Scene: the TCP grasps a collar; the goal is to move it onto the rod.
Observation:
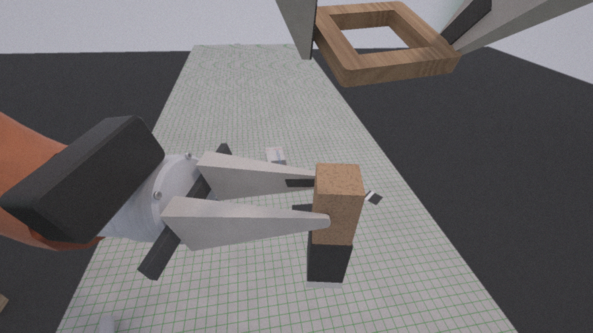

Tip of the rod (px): [339, 178]
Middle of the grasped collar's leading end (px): [373, 46]
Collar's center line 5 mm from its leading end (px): [377, 32]
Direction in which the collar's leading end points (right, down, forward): [-0.05, 0.59, 0.80]
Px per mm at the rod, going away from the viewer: 1.3
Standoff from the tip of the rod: 64.2 mm
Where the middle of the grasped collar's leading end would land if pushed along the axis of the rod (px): [345, 182]
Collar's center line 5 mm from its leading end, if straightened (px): [376, 30]
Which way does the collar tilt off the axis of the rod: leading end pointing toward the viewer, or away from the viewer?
Away
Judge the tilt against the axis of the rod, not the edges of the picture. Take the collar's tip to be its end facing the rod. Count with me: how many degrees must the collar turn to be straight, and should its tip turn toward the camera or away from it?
11 degrees, toward the camera.
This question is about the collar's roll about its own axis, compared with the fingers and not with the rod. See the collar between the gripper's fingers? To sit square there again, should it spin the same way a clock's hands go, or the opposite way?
It should spin the same way as a clock's hands, by 18°.
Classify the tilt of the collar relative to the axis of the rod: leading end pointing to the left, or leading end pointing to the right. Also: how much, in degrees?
Left, 5°
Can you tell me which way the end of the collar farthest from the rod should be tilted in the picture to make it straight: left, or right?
Left
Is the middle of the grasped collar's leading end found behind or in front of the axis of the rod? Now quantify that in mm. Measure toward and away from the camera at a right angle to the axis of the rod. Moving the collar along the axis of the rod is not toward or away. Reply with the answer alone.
In front, 2.2 mm
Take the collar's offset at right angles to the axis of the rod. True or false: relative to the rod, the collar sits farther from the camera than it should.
False
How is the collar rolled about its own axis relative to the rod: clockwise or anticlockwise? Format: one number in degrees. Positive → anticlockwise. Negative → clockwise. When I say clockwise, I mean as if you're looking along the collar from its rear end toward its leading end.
18
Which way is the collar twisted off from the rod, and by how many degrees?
Counterclockwise, 18°
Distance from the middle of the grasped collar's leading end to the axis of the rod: 4.0 mm
